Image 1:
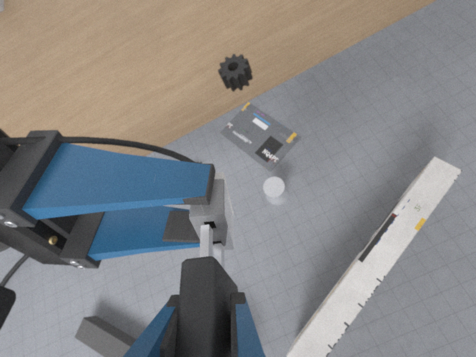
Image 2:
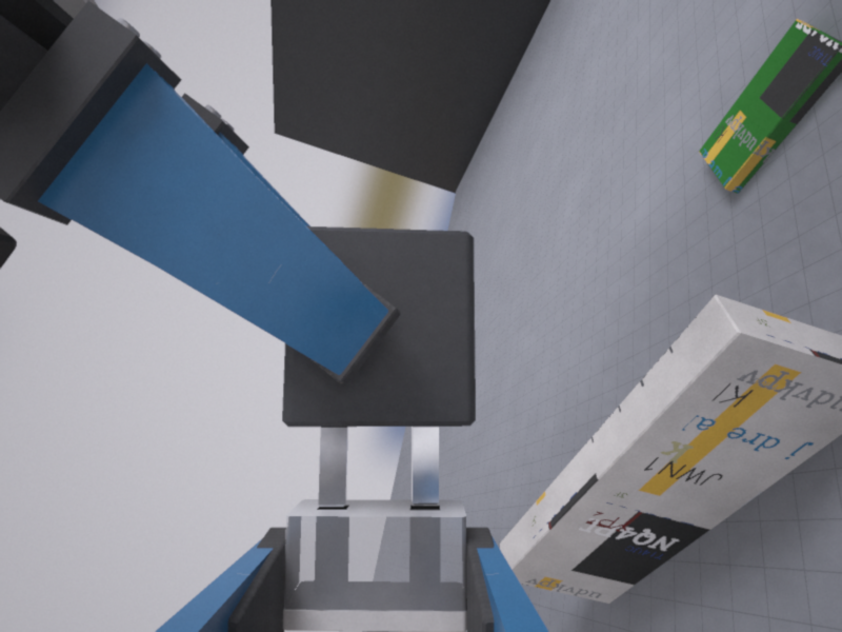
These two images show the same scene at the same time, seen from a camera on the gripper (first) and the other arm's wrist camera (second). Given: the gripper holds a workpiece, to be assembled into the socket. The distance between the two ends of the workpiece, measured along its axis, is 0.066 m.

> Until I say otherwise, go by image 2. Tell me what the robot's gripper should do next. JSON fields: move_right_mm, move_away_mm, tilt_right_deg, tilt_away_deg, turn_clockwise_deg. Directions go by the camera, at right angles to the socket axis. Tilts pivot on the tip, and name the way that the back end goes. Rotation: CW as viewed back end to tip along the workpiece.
{"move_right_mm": 0.0, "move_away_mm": 0.3, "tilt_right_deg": 0, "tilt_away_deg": 0, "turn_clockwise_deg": 6}
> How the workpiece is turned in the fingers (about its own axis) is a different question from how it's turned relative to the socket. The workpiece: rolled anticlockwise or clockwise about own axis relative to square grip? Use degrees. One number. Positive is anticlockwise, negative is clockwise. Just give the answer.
13
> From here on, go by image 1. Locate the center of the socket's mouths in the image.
(214, 235)
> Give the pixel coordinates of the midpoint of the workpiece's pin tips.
(213, 236)
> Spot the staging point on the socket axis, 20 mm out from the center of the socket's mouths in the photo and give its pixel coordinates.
(213, 274)
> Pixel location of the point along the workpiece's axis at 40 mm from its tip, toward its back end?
(212, 324)
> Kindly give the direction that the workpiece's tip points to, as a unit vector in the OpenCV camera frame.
[-0.04, -0.80, 0.59]
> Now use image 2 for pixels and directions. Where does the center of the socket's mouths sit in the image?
(379, 507)
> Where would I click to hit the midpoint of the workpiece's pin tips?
(379, 504)
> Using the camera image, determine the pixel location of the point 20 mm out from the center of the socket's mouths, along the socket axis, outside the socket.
(380, 422)
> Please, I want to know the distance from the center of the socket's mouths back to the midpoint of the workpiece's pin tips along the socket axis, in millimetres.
0.9 mm
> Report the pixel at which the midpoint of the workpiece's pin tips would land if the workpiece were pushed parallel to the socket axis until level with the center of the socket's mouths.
(379, 507)
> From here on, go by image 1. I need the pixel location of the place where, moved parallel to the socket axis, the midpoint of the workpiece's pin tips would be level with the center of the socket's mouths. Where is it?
(213, 235)
